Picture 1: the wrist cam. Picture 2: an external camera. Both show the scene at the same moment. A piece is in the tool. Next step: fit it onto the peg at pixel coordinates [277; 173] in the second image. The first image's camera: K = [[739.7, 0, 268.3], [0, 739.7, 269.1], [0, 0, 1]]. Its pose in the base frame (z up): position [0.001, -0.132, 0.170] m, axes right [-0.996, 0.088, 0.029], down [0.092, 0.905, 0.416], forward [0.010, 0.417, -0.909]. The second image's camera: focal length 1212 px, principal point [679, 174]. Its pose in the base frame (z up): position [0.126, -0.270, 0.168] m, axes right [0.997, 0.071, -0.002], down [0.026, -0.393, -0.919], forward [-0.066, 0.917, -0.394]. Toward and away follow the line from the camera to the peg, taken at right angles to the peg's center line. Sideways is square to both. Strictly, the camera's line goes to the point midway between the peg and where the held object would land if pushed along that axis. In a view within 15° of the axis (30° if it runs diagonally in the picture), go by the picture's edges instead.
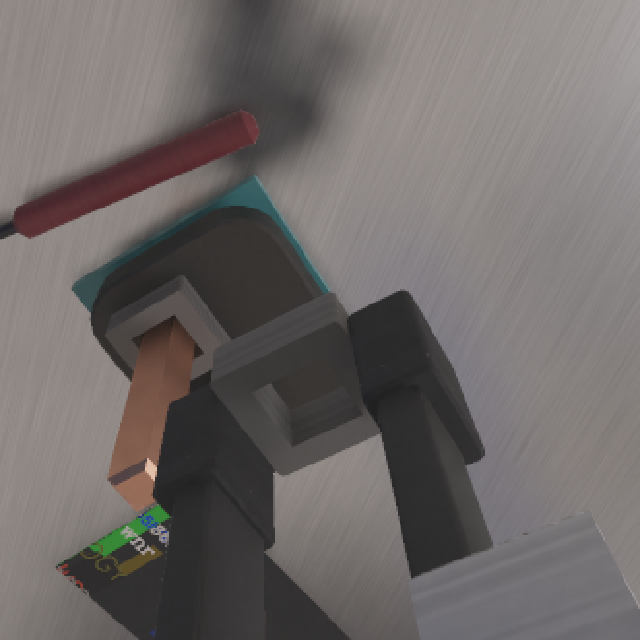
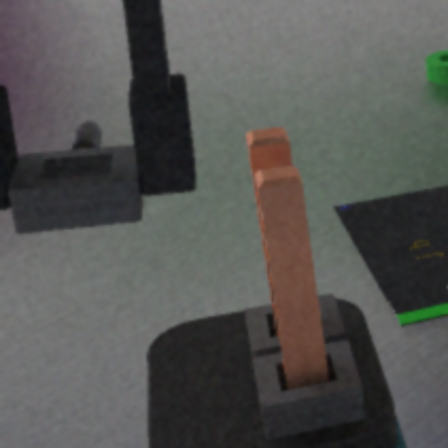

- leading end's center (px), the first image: [304, 369]
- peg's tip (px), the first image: [141, 490]
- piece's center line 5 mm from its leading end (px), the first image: [306, 388]
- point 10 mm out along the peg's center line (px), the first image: [132, 533]
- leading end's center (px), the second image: [83, 208]
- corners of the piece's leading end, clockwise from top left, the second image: [26, 195], [144, 184], [142, 222], [14, 235]
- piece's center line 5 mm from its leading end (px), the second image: [79, 183]
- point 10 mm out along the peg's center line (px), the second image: [271, 127]
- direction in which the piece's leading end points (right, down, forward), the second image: [-0.03, 0.94, 0.34]
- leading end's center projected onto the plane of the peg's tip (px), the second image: [84, 213]
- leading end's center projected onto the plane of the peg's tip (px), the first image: [304, 365]

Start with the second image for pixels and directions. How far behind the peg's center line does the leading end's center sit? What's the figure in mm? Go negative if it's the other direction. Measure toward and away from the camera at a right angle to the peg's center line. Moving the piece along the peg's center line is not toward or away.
-5.3

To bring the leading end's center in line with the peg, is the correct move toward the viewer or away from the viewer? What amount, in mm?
away, 5.3 mm

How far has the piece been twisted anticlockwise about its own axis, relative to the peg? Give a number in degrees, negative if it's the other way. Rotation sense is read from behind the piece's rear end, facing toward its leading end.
-0.9
